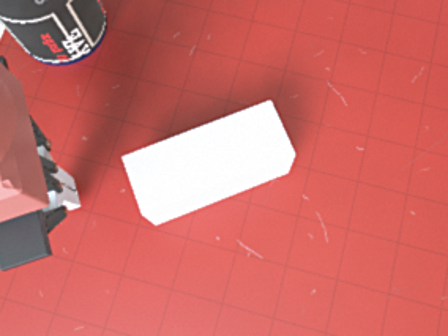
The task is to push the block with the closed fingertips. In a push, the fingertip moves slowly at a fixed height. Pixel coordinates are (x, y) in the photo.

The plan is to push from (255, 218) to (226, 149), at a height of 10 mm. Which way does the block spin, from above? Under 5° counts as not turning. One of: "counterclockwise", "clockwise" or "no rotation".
counterclockwise
